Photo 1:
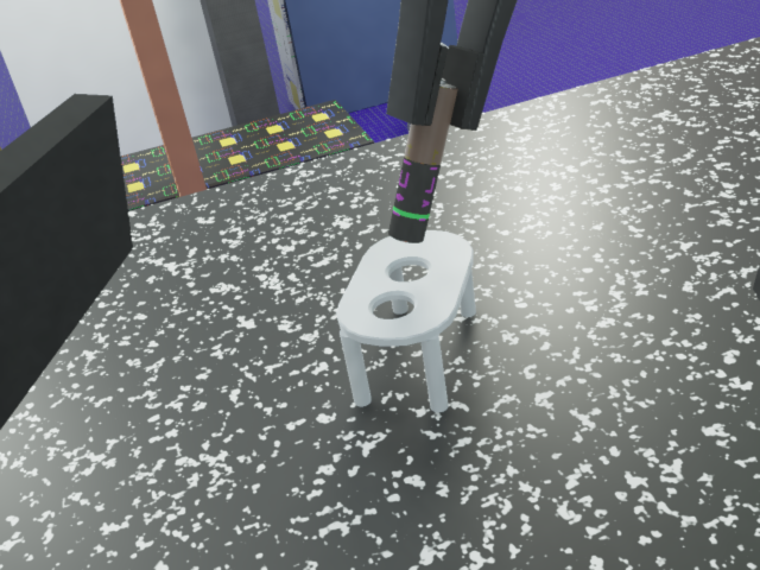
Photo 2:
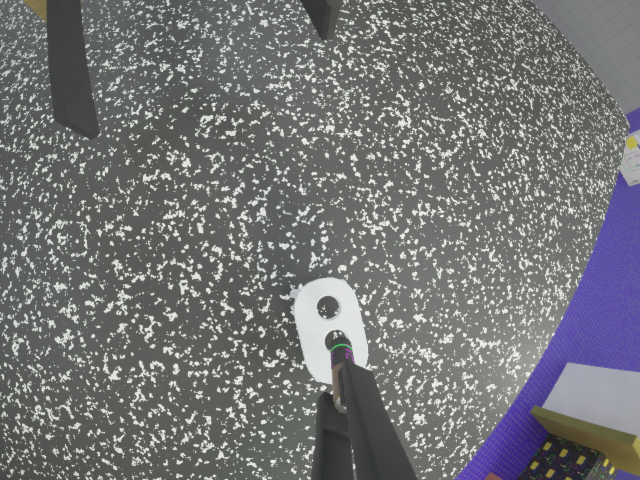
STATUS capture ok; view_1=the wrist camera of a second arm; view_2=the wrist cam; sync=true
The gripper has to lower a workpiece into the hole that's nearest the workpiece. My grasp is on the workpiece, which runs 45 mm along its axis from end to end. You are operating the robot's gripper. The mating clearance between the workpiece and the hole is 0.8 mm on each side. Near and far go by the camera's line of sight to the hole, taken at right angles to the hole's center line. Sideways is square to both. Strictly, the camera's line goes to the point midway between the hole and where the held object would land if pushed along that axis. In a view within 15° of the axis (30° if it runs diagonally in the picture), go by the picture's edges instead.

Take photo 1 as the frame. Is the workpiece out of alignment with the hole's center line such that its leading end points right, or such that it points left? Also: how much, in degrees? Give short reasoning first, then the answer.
Leading end at (405, 238)
30 mm back along its center line: (428, 134)
If it were straight, that would be at (391, 141)
The difference has a component of 37.9 px right
At about 3.7 px/mm, that's 37.9 / 3.7 = 10.2 mm
Its tail end leans asin(10.2 / 30) = 20° that way, so its leading end points left
Answer: 20 deg left
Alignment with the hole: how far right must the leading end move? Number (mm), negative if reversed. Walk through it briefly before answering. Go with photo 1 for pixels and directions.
Leading end at (405, 238), hole at (408, 269)
Gap along the axis ≈ 10.2 mm
Pushed straight in, it lands at (410, 268)
Its miss has a component of 2.1 px right
Scale that way ≈ 3.42 px/mm
Offset = 2.1 / 3.42 = 0.6 mm
Answer: -0.6
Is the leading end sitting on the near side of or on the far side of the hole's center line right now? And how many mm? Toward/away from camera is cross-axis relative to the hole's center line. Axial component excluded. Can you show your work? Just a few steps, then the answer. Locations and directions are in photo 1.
Photo 1: leading end at (405, 238), hole at (408, 269)
Photo 2: leading end at (340, 345), hole at (336, 341)
Let g be the gap along the axis, d the offset away from photo 1's camera, and s the offset to the right in photo 1
s ≈ 0.6 mm
In photo 1 it looks 8.8 mm out along the axis: 0.85 g + 0.53 d = 8.8
In photo 2 it looks 2.9 mm out along the axis: 0.28 g + 0.85 d - 0.45 s = 2.9
Solving: g = 10.1 mm, d = 0.4 mm
Answer: 0.4 mm to the far side
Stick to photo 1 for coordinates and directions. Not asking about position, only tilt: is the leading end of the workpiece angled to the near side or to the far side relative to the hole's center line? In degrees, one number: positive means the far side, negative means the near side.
-14
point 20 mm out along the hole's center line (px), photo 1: (399, 209)
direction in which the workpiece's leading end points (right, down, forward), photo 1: [-0.20, 0.93, 0.32]
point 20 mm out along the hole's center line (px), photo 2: (346, 347)
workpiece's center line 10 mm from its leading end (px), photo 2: (342, 356)
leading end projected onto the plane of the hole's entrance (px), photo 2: (335, 342)
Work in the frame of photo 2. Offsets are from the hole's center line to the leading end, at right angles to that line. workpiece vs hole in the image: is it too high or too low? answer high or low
low
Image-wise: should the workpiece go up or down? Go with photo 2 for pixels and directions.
Up
